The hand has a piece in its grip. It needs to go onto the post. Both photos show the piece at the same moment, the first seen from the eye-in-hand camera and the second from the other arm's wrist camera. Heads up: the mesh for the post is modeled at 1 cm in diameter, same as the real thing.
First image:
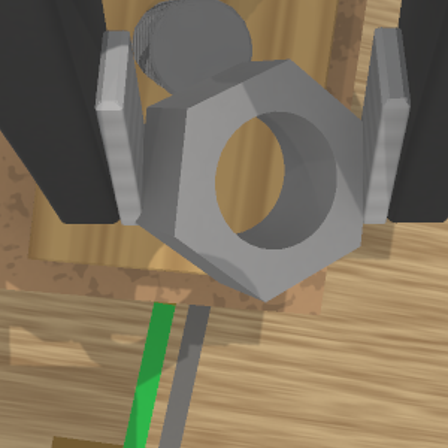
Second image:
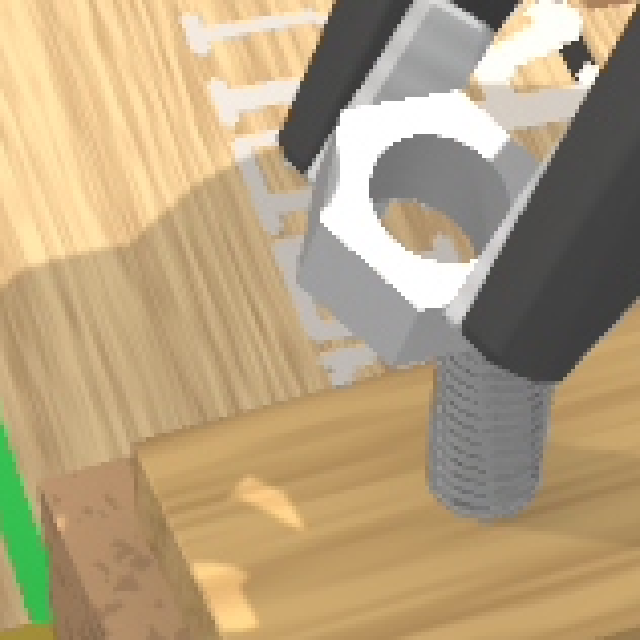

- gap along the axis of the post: 10.3 mm
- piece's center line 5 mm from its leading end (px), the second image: (427, 225)
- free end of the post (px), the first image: (202, 50)
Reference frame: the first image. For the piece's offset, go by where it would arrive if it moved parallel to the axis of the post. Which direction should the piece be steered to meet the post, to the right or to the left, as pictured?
It should be steered to the left.
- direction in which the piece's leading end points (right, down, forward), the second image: [-0.28, 0.28, 0.92]
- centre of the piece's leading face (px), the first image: (229, 172)
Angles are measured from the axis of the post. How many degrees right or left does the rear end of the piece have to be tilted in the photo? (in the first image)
15° left.
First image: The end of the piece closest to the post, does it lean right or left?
It leans left.
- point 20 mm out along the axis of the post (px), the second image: (529, 113)
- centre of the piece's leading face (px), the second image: (409, 261)
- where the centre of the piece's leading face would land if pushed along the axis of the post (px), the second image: (401, 356)
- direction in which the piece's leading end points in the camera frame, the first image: [-0.42, -0.04, 0.90]
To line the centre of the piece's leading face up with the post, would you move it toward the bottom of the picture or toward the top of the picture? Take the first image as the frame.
up
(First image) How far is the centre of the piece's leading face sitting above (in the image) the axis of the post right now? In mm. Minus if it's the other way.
-9.8
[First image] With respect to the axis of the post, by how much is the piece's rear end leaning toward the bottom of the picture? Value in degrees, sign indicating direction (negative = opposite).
-4
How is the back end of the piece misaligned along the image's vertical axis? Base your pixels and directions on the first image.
Tilted up
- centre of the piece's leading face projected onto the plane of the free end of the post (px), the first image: (209, 154)
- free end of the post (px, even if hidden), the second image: (503, 306)
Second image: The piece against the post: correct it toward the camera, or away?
away
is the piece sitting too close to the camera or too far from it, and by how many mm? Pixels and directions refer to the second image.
too close to the camera, 6.3 mm
